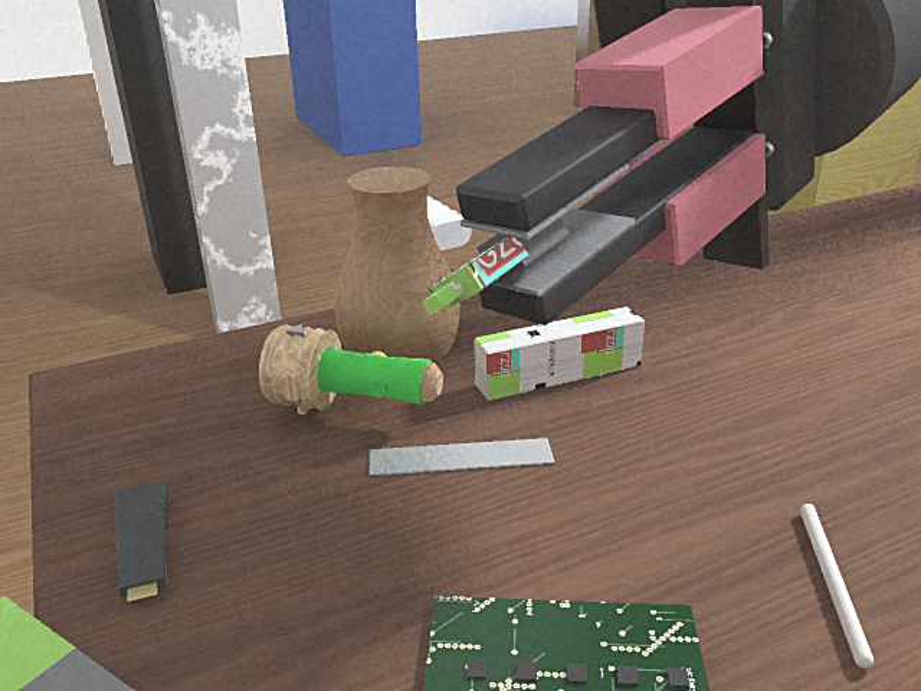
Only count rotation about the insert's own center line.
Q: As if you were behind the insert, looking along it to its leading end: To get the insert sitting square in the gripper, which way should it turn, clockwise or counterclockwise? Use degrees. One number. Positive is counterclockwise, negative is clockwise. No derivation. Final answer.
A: +32
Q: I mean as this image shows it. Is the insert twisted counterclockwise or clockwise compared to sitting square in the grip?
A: counterclockwise
